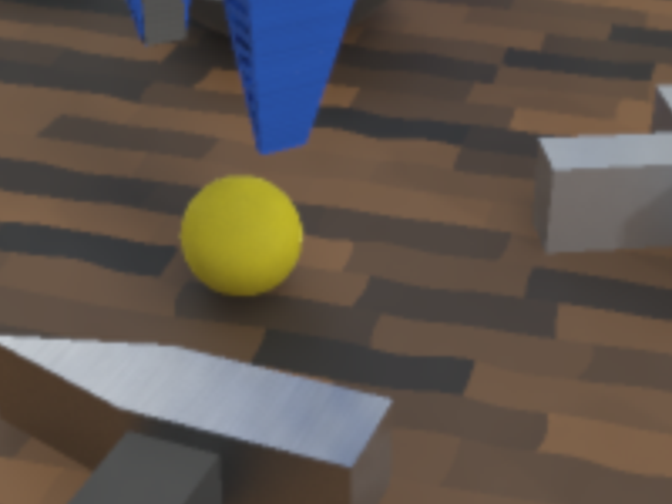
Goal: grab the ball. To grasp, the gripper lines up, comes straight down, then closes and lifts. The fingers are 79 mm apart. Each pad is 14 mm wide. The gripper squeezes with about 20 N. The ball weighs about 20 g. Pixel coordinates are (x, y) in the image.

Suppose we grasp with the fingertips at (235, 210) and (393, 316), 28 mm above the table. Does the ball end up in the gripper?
No.
